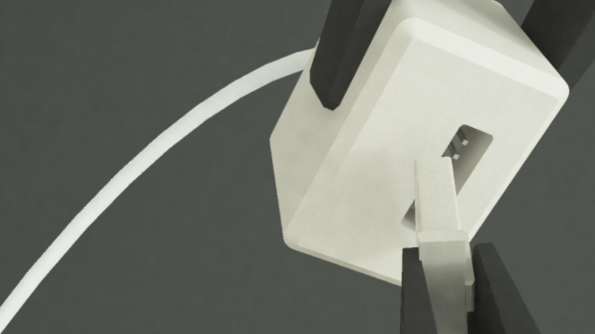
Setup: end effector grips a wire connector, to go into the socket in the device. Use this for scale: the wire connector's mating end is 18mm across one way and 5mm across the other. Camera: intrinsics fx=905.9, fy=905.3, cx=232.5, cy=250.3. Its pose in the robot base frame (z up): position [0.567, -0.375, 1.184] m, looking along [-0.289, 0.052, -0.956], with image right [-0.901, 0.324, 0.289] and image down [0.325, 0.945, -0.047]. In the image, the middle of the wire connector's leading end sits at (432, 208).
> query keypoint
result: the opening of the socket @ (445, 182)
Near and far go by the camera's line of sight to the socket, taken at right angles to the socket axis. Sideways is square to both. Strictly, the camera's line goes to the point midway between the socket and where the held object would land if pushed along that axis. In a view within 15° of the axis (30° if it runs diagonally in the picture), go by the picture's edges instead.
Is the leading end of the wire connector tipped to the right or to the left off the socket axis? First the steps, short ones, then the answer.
Leading end at (432, 208)
10 mm back along its center line: (437, 254)
If it were straight, that would be at (448, 247)
The difference has a component of 13.1 px to the left
At about 7.62 px/mm, that's 13.1 / 7.62 = 1.7 mm
Its rear end leans asin(1.7 / 10) = 10° that way, so its leading end points to the right
Answer: Right

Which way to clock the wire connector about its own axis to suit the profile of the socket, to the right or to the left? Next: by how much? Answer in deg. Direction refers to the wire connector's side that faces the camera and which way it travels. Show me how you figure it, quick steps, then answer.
Across its leading end, its midline runs from (415, 209) to (450, 207)
Matched to the socket, that would run from (417, 201) to (448, 214)
So it's rolled about 32° to the left
Answer: Right, 32°

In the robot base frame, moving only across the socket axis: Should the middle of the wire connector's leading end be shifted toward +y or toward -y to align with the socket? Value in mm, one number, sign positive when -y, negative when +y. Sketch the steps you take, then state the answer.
Move to the right ≈ 3.0 mm, along [-0.87, -0.09, 0.49]
Move further from the camera ≈ -0.2 mm, along [-0.31, 0.86, -0.39]
y: 3.0 × -0.09 + -0.2 × 0.86 = -0.4 mm
Answer: 0.4

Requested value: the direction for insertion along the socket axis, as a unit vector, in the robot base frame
[-0.39, -0.50, -0.77]

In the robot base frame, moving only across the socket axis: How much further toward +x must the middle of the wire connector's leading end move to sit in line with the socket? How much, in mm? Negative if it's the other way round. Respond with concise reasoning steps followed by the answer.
Move to the right ≈ 3.0 mm, along [-0.87, -0.09, 0.49]
Move further from the camera ≈ -0.2 mm, along [-0.31, 0.86, -0.39]
x: 3.0 × -0.87 + -0.2 × -0.31 = -2.5 mm
Answer: -2.5

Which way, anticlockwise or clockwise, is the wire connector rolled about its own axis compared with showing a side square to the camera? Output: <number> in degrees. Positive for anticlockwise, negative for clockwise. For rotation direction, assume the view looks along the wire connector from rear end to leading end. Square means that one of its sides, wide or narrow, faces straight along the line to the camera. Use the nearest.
-4

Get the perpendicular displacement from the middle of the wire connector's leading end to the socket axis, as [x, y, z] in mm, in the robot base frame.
[-2.5, -0.4, 1.6]

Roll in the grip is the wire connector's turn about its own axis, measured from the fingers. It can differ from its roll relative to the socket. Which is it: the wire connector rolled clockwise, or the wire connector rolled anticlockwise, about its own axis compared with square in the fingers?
Anticlockwise

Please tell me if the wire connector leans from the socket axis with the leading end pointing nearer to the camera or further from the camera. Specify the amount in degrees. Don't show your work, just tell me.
Nearer, 3°

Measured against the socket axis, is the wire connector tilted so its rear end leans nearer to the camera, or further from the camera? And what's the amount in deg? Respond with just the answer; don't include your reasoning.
Further, 3°
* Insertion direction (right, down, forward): [-0.03, -0.56, 0.83]
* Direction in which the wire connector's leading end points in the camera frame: [0.10, -0.65, 0.75]
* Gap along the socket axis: 4.6 mm
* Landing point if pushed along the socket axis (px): (426, 192)
